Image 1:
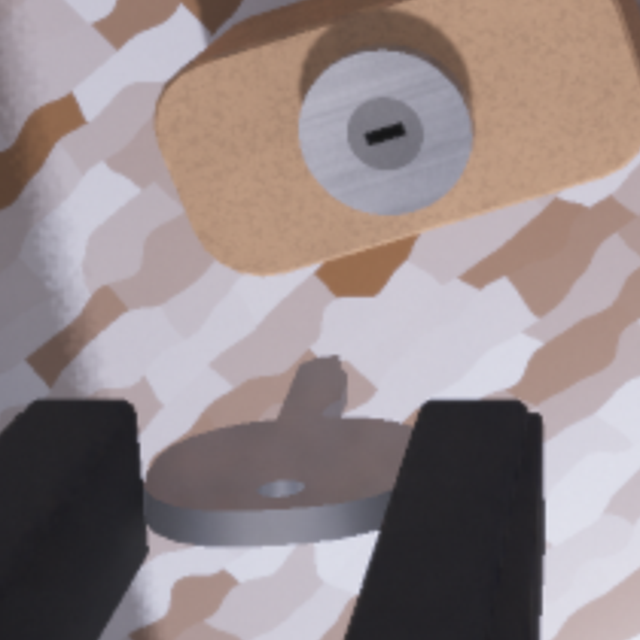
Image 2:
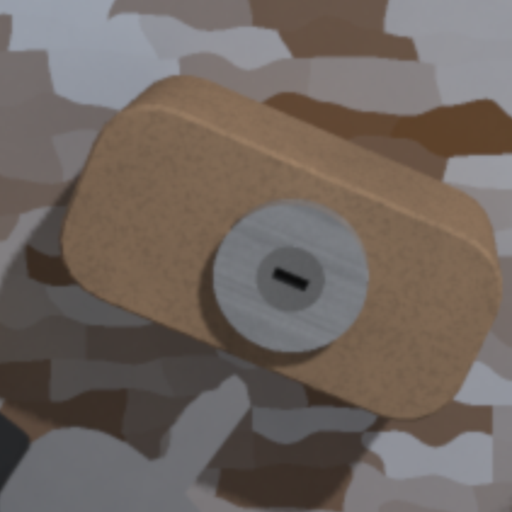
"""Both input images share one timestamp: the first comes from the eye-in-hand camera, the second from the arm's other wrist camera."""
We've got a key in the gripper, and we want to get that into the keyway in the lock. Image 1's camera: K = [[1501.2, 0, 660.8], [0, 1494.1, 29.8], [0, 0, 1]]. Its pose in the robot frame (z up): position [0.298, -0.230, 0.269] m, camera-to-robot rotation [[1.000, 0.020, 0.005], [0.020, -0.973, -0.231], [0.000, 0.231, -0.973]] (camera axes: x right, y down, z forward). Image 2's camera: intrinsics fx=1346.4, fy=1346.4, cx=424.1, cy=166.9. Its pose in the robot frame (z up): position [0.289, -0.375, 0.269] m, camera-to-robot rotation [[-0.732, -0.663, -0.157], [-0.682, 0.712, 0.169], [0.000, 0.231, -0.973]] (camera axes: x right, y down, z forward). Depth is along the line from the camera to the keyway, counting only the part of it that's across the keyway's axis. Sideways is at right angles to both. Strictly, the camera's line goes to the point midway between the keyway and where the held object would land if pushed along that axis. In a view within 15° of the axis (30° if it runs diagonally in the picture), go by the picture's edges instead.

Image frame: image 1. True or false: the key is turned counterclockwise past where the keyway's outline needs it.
False

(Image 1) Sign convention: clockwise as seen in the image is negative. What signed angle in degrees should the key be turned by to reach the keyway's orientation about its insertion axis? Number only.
18

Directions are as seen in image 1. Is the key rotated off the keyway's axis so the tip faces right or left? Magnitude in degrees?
1° left

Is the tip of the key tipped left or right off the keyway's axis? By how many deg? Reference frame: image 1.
1° left

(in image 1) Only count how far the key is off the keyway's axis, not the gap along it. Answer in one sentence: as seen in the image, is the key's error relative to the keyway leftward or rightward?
Its error is rightward.

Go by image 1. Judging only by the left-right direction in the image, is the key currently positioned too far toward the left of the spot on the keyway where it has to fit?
No

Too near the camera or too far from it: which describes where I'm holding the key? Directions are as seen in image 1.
Too far from it.

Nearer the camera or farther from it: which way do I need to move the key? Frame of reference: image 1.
Nearer the camera.

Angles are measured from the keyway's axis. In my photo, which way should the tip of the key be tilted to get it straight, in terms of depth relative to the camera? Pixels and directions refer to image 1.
Toward the camera
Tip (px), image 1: (330, 364)
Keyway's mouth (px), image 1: (385, 134)
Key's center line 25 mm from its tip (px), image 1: (307, 431)
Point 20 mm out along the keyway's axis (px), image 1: (361, 174)
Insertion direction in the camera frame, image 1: [0.00, -0.23, 0.97]
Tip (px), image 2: (235, 384)
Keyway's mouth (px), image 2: (290, 279)
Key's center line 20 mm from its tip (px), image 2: (175, 458)
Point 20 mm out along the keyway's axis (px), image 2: (278, 316)
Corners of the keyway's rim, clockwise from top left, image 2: (276, 266), (309, 280), (304, 292), (271, 277)
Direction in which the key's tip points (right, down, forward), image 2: [0.21, -0.28, 0.94]
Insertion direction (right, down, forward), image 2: [0.00, -0.23, 0.97]
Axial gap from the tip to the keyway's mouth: 6.99 cm
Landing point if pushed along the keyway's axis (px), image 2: (288, 232)
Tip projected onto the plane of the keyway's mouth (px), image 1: (423, 171)

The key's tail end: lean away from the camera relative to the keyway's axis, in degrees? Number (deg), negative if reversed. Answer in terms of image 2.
7

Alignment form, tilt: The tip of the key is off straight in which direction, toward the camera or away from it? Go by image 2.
The tip is off straight by 7° toward the camera.

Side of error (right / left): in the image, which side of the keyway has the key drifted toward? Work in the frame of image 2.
Left

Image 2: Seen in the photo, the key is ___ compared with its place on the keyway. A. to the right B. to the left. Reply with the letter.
B

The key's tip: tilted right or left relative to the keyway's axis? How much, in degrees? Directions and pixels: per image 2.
11° right

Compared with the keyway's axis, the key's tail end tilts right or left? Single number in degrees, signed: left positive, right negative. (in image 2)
11
